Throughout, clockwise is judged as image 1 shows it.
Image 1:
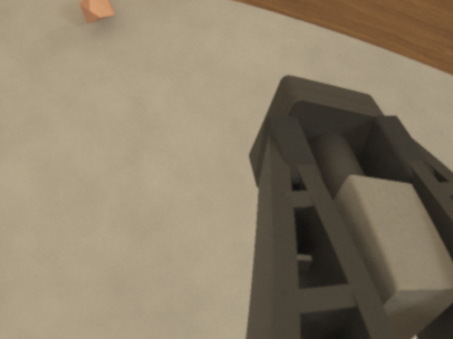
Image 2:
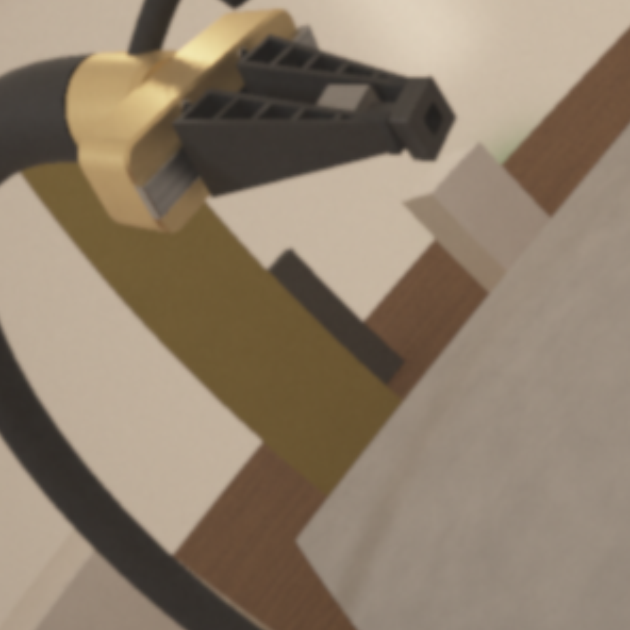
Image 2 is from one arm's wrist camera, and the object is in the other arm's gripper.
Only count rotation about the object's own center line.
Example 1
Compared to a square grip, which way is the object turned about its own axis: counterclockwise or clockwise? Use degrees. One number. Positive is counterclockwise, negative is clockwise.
-12.2
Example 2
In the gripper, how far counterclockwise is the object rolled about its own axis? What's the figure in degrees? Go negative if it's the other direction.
-12.2
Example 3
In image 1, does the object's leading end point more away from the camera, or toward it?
Away
